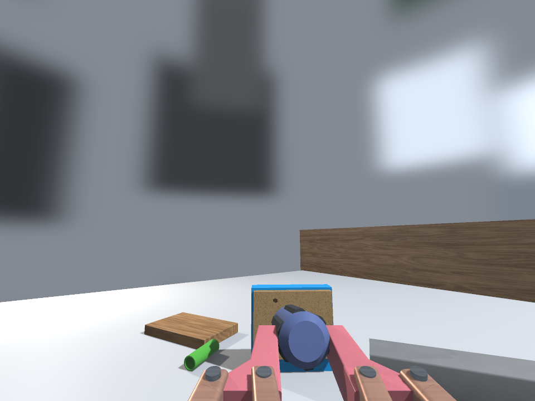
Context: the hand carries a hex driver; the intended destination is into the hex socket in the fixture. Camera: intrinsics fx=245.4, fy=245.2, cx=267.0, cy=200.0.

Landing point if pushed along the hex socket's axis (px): (274,301)
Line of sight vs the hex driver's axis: 8°
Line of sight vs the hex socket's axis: 14°
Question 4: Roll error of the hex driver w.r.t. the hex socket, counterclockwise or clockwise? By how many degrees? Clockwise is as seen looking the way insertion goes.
Can't tell exactly from this view: probably between 14° clockwise and 42° counterclockwise. A closer look or another angle would help.
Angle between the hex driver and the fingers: 20°
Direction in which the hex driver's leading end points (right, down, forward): [-0.07, 0.34, 0.94]
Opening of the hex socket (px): (275,300)
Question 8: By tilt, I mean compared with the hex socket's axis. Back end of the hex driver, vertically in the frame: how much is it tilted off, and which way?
11°, up
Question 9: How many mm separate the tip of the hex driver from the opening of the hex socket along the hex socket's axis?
Unclear from nearly end-on: probably 20 to 47 mm. A side view would settle it.
